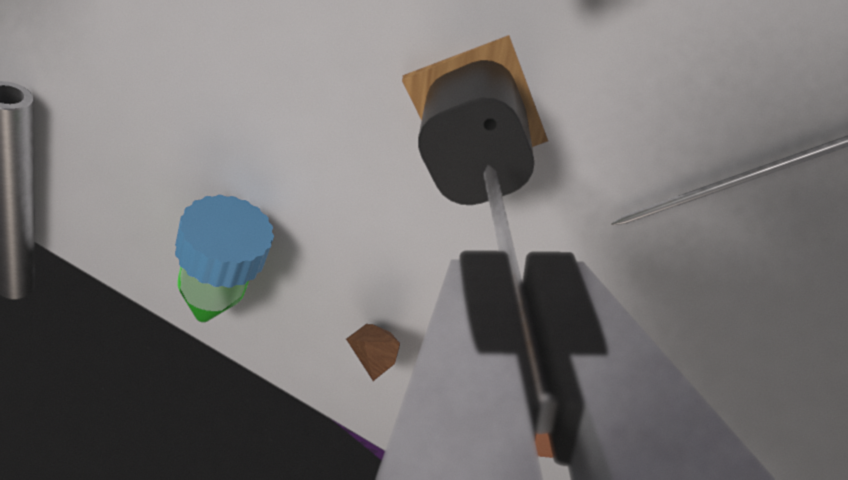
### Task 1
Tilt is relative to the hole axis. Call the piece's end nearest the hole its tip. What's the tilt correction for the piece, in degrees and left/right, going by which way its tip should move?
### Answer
5° right
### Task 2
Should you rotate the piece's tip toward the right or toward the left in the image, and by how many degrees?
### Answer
Toward the right, 5°
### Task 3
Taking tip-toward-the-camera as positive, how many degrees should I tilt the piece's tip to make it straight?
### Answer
3 degrees
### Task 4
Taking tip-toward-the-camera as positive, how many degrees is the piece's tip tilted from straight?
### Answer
-3 degrees
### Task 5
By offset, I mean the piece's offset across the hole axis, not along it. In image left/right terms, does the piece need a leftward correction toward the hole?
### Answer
No
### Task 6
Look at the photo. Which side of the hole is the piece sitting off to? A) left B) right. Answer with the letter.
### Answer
A
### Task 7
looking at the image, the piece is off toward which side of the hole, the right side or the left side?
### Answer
the left side
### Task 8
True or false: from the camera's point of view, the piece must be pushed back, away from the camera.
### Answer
False
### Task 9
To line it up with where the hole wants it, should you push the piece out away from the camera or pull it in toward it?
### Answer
Pull in
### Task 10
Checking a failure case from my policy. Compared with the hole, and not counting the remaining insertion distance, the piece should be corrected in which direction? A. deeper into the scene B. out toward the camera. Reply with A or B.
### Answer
B
